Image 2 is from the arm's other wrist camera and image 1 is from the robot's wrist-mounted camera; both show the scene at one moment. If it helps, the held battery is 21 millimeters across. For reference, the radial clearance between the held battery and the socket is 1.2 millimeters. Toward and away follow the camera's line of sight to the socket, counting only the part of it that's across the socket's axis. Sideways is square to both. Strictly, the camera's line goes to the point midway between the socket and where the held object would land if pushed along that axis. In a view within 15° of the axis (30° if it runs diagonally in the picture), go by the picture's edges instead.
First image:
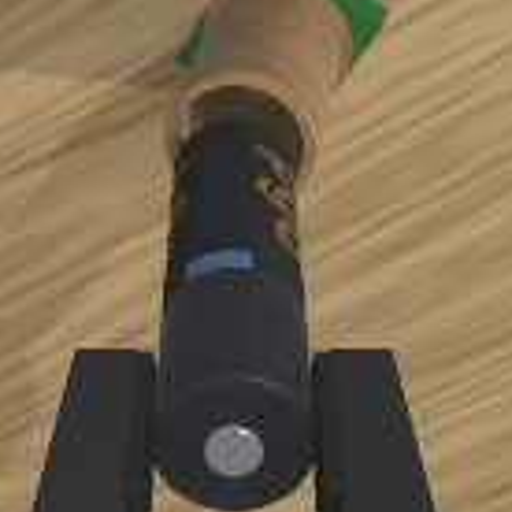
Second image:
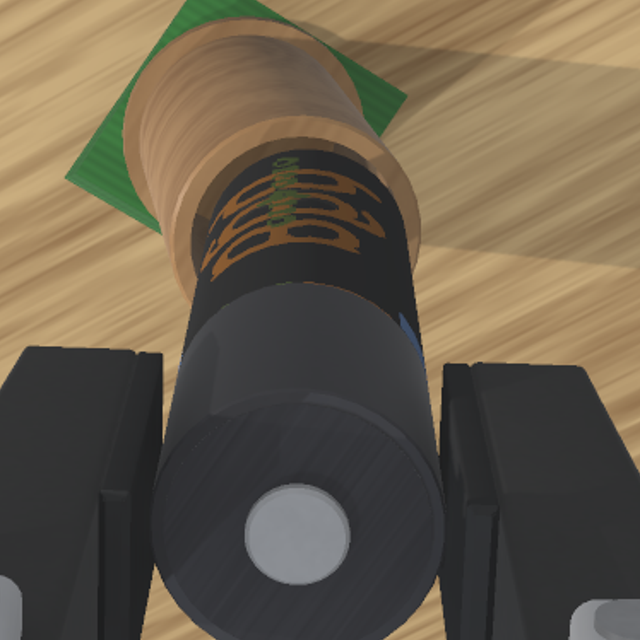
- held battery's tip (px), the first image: [233, 171]
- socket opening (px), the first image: [239, 144]
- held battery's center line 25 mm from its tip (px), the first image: [233, 250]
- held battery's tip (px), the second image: [306, 244]
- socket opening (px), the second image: [296, 239]
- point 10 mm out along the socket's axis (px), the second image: [311, 268]
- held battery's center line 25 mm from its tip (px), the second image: [304, 321]
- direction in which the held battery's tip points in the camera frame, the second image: [0.05, -0.24, 0.97]
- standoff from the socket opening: 7.0 mm
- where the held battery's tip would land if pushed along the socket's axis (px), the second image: [296, 225]
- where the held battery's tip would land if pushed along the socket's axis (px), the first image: [240, 153]
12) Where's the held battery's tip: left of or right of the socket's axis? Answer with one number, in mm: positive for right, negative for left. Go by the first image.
+0.6
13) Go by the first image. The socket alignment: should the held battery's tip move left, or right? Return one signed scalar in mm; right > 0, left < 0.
-0.6
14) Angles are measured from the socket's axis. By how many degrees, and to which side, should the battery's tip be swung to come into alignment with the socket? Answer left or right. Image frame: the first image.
10 degrees, right
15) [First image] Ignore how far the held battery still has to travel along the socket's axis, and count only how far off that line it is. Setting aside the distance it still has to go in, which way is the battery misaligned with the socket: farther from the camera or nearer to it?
Farther
